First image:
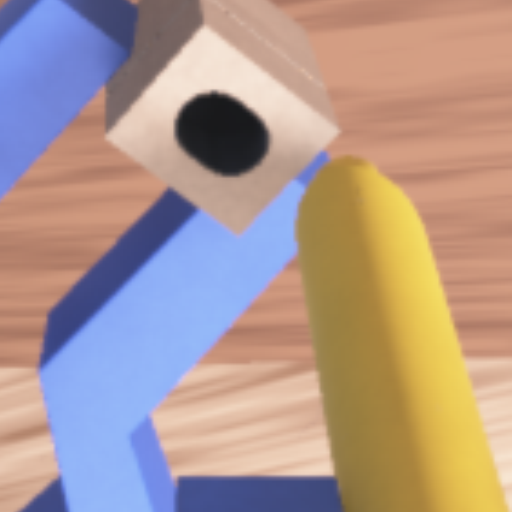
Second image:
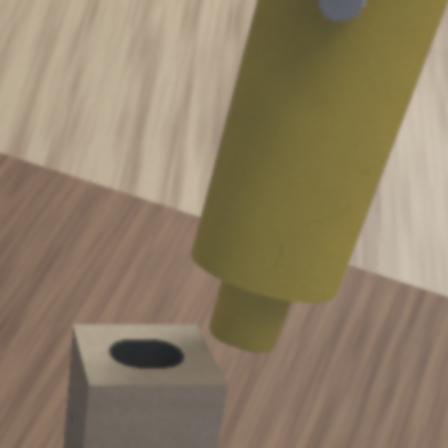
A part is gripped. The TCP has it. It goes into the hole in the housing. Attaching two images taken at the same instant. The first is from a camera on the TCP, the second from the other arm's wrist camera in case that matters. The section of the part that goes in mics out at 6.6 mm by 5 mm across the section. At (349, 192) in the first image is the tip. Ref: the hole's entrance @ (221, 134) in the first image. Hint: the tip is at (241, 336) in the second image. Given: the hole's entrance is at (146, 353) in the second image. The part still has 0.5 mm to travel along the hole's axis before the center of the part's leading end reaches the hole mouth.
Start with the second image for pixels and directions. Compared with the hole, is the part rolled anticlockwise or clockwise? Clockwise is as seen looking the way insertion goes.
clockwise
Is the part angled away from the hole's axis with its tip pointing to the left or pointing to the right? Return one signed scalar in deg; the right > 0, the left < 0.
-5
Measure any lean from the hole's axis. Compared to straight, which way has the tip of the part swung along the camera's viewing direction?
Away from the camera
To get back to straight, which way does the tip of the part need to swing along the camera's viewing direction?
Toward the camera
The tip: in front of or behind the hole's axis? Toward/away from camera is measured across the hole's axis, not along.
behind
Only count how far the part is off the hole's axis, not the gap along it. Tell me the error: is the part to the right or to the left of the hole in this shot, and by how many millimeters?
To the right, 8.6 millimeters
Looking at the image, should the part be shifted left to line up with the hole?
Yes
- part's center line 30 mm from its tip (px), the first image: (411, 460)
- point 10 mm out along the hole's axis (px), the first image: (230, 189)
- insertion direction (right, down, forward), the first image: [0.06, -0.39, 0.92]
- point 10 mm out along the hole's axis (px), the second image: (158, 259)
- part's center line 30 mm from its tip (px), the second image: (338, 31)
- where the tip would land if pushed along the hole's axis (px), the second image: (240, 340)
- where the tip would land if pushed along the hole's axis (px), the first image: (348, 190)
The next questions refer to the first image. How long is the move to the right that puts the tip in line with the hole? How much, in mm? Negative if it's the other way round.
-7.8
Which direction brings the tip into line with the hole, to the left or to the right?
left
